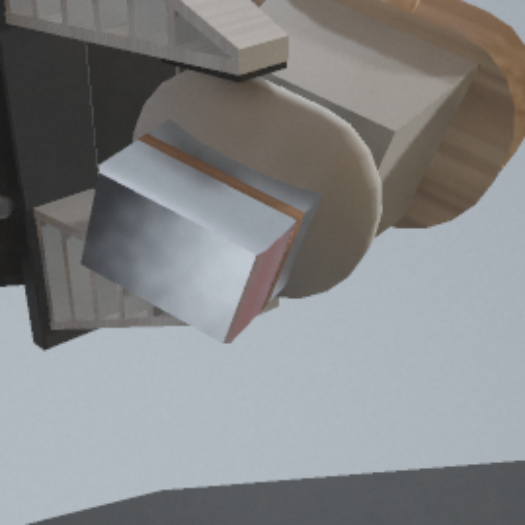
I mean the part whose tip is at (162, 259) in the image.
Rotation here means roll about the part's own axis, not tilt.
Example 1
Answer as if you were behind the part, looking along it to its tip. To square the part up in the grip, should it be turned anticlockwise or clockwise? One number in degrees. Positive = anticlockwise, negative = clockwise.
-19
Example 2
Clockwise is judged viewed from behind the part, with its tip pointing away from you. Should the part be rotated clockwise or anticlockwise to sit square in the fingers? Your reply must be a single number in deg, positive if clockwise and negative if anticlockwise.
19
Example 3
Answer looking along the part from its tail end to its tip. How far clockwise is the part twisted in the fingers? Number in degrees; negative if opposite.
-19
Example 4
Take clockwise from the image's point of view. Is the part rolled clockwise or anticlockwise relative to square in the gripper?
clockwise
